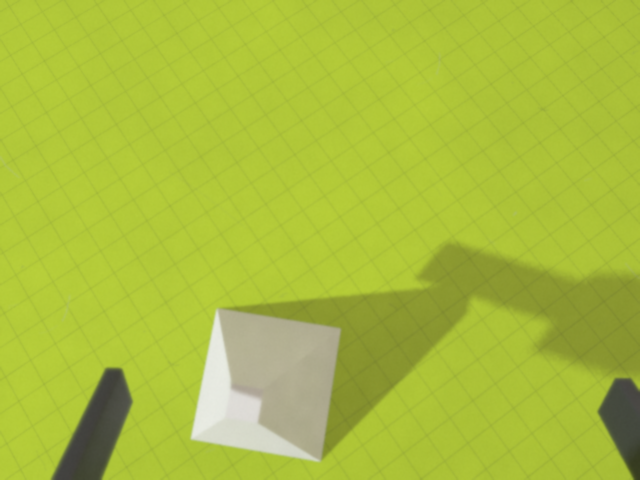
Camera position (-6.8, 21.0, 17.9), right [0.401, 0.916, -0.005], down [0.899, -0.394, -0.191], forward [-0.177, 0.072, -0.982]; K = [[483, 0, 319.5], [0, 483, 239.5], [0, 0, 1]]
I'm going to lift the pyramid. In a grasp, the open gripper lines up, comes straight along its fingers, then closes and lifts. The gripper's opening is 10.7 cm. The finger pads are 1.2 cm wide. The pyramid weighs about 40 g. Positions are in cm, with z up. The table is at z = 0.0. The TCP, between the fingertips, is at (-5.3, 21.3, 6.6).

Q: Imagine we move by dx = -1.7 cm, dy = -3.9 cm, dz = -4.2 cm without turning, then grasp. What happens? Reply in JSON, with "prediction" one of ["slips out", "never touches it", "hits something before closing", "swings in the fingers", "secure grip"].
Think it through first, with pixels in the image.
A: Open fingertips: (44, 369) and (389, 376)
Their height above the table: 2.4 cm
Way in: clear.
The fingers overlap it by 2.3 cm from their tips.
Width at the pads: 3.0 cm
Once gripped, the pads press on it about 20° from head-on.
Weight: about 40 g
Center of mass: (262, 387)
The pads can hold that.
Answer: {"prediction": "secure grip"}
